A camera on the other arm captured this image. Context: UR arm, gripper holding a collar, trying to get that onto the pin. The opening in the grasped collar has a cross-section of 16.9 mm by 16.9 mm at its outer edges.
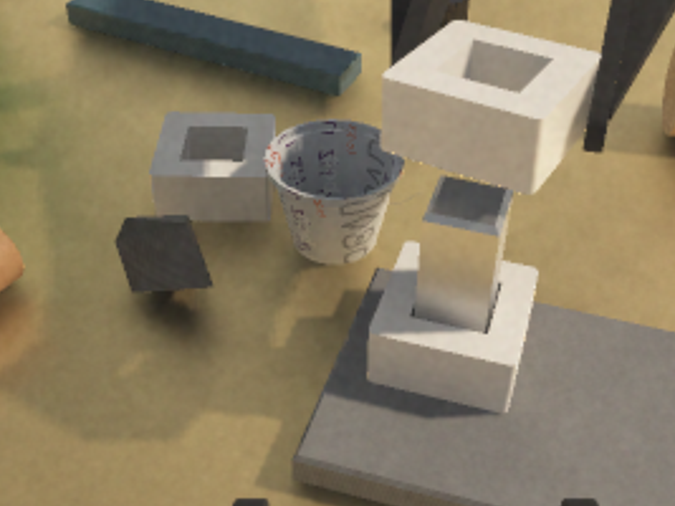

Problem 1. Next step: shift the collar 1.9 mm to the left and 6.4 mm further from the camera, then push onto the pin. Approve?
Not yet. That move goes the wrong way. Swing the collar's upper end 4° nearer to the camera, pivoting on its bottom. Twist it 14° anticlockwise, as seen from its upper end. Shift the collar 1.9 mm to the left and 6.4 mm nearer to the camera. Then guide it straight on.
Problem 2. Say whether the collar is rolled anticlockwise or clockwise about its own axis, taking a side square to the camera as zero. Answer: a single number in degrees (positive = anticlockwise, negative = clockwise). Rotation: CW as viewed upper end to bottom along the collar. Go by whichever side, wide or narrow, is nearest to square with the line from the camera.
-21
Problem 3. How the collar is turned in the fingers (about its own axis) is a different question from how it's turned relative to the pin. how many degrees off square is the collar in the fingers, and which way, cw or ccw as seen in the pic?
14° cw
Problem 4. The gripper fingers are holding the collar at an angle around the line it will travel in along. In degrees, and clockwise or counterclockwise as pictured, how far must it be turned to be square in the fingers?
14 degrees, counterclockwise
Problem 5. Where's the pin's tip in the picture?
(469, 200)
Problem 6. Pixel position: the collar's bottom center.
(487, 137)
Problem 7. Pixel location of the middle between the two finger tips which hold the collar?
(490, 128)
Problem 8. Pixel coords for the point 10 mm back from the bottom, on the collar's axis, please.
(492, 90)
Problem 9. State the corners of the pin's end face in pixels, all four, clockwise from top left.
(445, 176), (506, 188), (495, 225), (430, 212)
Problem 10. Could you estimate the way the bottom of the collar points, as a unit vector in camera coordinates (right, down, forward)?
[-0.03, 0.80, 0.60]
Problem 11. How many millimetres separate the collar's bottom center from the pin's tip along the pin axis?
11.0 mm
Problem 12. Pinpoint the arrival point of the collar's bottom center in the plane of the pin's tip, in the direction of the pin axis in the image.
(481, 182)
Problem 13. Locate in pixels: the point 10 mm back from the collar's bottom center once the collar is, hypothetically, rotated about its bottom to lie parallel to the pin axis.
(493, 92)
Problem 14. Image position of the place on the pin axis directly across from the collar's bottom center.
(475, 154)
